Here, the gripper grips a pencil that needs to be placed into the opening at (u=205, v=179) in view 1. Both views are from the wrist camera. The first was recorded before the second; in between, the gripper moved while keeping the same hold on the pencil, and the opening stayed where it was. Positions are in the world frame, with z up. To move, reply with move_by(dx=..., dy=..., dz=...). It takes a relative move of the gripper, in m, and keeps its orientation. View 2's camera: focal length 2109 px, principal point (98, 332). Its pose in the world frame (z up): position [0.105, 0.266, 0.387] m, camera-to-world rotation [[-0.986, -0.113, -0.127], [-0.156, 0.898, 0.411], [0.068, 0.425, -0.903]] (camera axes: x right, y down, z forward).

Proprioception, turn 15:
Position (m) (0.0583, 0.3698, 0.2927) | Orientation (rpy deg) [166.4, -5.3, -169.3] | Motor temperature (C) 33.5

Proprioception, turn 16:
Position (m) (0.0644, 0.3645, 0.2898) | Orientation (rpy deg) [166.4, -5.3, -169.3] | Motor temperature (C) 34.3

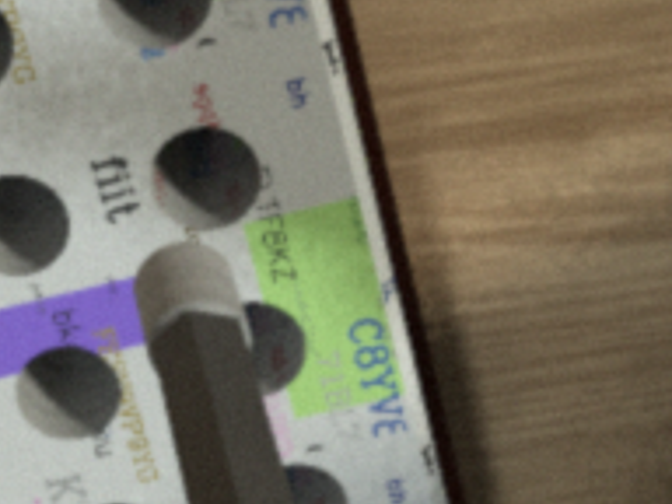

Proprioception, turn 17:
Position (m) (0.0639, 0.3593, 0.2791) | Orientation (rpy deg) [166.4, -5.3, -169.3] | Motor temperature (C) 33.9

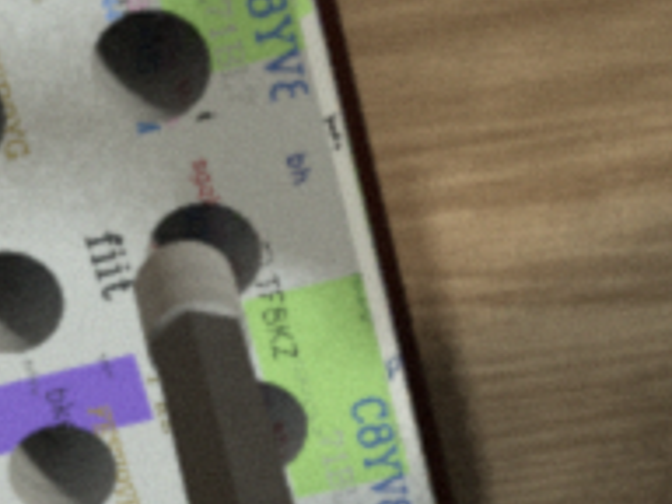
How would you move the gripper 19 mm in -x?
move_by(dx=-0.0190, dy=0.0000, dz=0.0000)

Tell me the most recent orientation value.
[166.4, -5.3, -169.3]
